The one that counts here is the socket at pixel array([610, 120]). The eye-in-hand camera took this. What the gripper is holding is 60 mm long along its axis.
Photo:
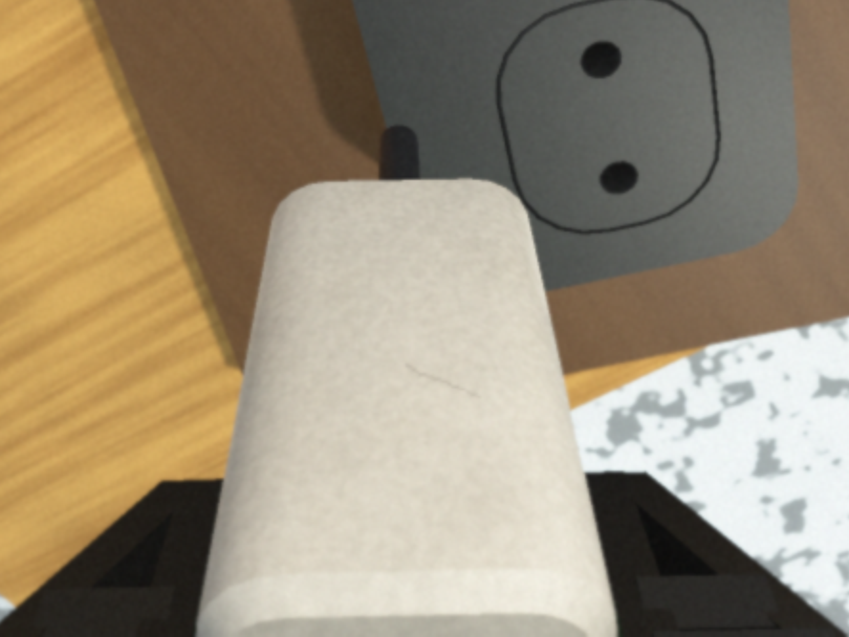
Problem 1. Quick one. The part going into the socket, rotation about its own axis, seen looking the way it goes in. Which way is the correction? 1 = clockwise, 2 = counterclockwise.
2
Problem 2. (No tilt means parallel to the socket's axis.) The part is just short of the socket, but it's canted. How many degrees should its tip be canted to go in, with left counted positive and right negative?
+2°
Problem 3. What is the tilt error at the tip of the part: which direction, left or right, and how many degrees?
Right, 2°
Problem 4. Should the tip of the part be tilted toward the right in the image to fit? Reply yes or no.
no
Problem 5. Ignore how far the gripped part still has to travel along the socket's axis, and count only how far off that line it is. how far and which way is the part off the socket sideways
28.6 mm left
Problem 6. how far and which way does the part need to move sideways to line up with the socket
28.6 mm right
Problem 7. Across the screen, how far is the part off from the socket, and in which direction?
28.6 mm to the left
